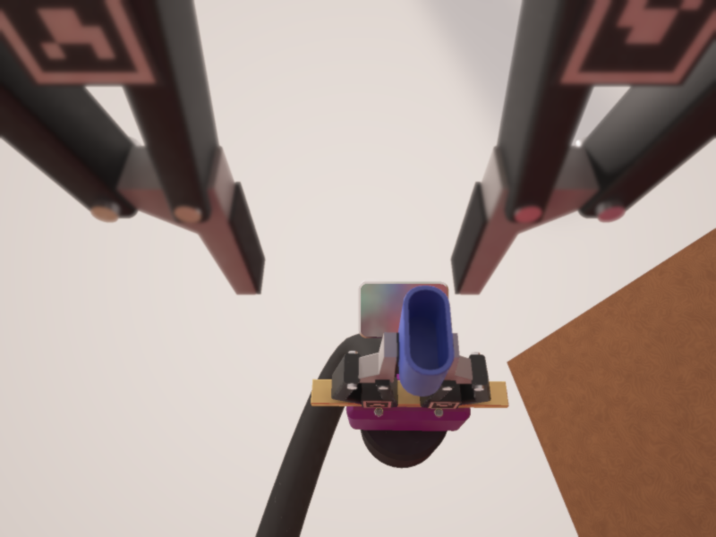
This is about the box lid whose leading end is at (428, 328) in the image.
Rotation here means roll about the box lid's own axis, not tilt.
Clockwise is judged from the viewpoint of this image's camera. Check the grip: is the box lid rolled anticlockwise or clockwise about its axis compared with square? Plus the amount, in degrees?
0°
